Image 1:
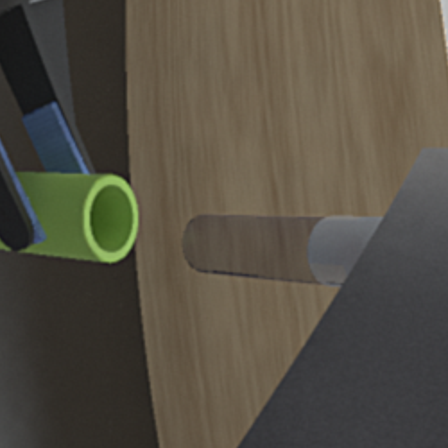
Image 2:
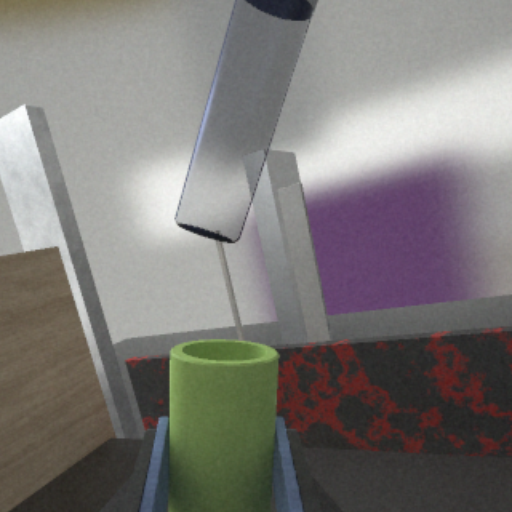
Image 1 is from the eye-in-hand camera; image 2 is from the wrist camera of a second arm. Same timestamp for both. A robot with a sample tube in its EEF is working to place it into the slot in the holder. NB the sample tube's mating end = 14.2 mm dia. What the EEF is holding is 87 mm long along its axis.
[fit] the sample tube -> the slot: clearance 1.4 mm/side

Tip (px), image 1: (203, 243)
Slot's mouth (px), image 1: (112, 218)
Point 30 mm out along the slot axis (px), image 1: (209, 224)
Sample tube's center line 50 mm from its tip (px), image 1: (358, 252)
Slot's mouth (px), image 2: (224, 350)
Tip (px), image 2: (206, 233)
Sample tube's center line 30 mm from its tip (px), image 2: (252, 79)
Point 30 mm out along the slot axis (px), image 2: (229, 195)
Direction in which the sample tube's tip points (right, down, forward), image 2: [-0.30, 0.91, 0.30]
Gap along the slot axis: 23 mm
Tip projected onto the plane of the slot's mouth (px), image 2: (203, 341)
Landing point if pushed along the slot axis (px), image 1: (130, 238)
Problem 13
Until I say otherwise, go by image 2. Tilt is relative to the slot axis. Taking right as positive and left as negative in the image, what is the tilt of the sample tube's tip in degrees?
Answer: -16°
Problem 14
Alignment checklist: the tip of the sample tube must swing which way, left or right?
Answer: right
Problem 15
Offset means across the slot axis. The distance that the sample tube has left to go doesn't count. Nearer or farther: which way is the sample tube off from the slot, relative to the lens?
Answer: Farther
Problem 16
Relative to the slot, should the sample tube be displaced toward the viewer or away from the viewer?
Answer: Toward the viewer
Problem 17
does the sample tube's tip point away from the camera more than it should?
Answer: yes
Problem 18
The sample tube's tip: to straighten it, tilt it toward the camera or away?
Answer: Toward, by 9°.
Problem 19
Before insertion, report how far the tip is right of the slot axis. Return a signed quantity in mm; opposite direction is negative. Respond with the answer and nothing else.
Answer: -4
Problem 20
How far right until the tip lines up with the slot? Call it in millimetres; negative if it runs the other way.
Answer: 4
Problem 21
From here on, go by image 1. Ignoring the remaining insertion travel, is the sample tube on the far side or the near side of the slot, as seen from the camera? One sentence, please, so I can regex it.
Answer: It is on the far side.
